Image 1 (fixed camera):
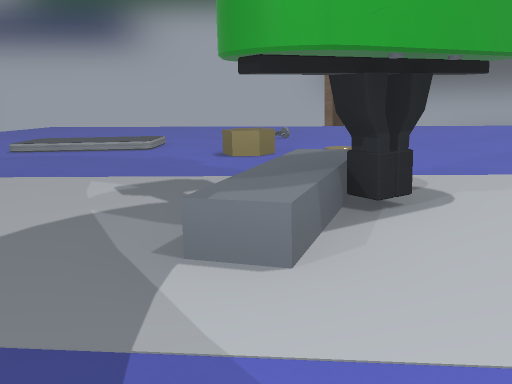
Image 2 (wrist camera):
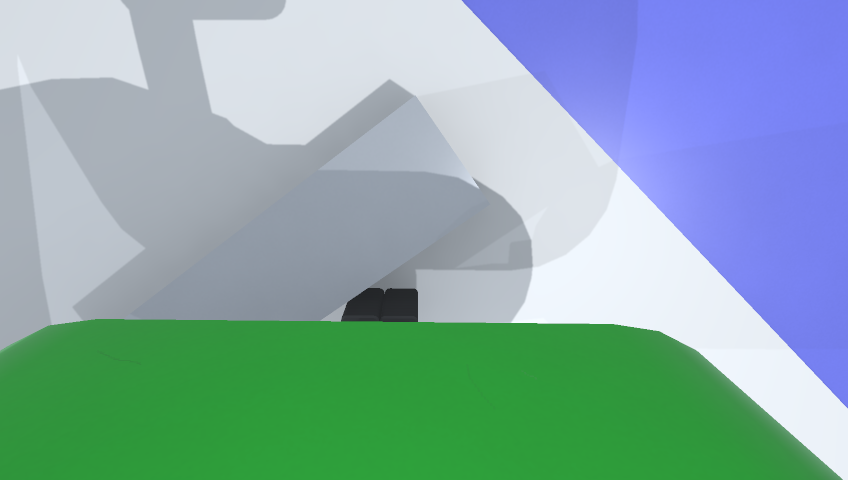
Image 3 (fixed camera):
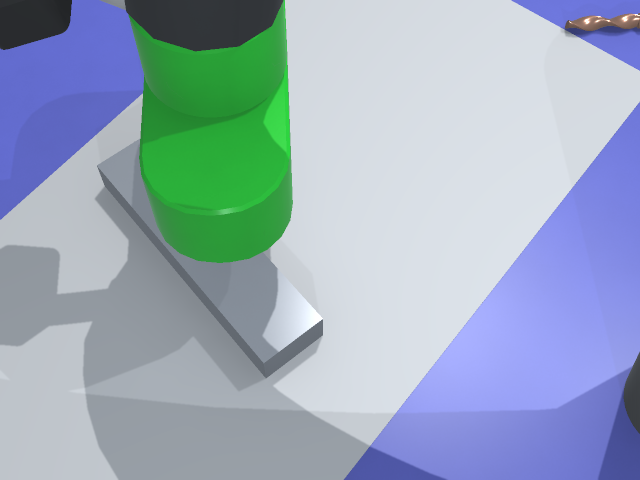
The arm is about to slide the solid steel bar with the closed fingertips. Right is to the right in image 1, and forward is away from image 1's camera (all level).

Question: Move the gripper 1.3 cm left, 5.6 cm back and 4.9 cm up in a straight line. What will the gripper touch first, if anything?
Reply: Nothing
